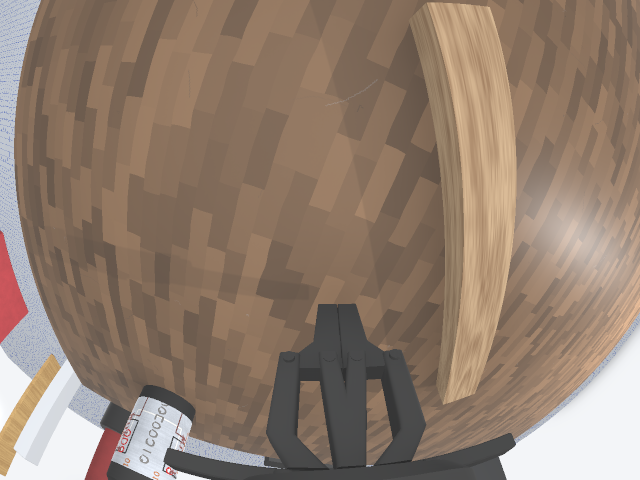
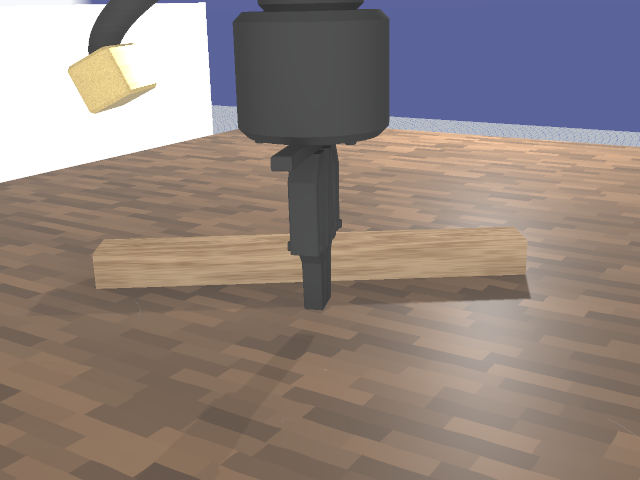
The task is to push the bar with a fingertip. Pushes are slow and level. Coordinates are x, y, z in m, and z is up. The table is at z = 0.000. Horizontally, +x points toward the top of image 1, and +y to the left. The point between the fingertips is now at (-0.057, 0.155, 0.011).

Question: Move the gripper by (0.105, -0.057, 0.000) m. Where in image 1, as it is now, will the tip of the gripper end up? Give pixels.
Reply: (481, 91)

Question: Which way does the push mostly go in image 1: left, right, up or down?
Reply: up

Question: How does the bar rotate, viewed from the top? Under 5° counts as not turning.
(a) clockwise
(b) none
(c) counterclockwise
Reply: a
